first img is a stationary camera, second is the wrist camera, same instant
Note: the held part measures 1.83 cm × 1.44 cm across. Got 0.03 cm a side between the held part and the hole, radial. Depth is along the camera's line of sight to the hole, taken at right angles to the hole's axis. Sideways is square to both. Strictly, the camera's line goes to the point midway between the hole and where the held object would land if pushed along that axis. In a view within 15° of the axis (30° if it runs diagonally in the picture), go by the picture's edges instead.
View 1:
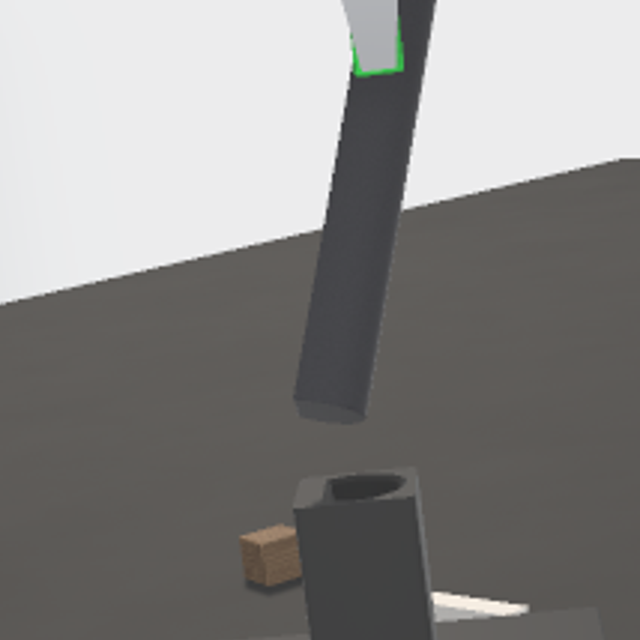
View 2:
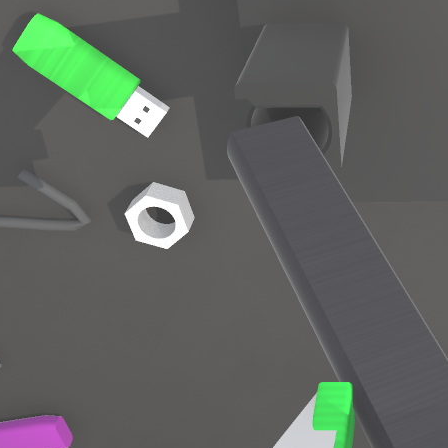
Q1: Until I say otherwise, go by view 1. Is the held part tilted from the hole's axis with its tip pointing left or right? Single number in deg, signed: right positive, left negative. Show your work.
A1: Tip at (320, 412)
50 mm back along its center line: (361, 177)
If it were straight, that would be at (288, 163)
The difference has a component of 71.6 px right
At about 5.01 px/mm, that's 71.6 / 5.01 = 14.3 mm
Its back end leans asin(14.3 / 50) = 17° that way, so its tip points left
Final answer: -17

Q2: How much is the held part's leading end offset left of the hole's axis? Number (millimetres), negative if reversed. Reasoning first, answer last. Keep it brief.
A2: Tip at (320, 412), hole at (355, 487)
Gap along the axis ≈ 16.7 mm
Pushed straight in, it lands at (331, 492)
Its miss has a component of 25.0 px left
Scale that way ≈ 4.97 px/mm
Offset = 25.0 / 4.97 = 5.0 mm
Final answer: 5.0

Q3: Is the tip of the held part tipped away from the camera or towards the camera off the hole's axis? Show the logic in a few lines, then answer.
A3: If it were straight, the held part would be seen about 78° from end-on
It's seen about 102° from end-on
Its back end leans 102 - 78 = 24° away from the camera, so its tip points towards the camera
Final answer: Towards

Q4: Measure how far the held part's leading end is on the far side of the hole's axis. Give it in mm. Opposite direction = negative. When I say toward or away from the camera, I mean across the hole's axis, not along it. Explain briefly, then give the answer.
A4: View 1: tip at (320, 412), hole at (355, 487)
View 2: tip at (266, 141), hole at (289, 130)
Let g be the gap along the axis, d the offset away from view 1's camera, and s the offset to the right in view 1
s ≈ -5.0 mm
In view 1 it looks 15.6 mm out along the axis: 0.97 g + 0.24 d = 15.6
In view 2 it looks -4.1 mm across the axis (right is positive): 0.91 d + 0.41 s = -4.1
Solving: g = 16.6 mm, d = -2.3 mm
Final answer: -2.3

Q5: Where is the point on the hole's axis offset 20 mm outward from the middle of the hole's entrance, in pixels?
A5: (343, 390)

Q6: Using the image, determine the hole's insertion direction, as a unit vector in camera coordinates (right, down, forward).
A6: [0.14, 0.97, 0.18]

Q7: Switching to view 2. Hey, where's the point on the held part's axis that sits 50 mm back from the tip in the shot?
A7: (354, 299)

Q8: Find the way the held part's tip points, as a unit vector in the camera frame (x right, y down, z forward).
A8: [-0.45, -0.66, 0.60]

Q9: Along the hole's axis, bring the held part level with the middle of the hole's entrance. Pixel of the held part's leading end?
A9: (276, 111)
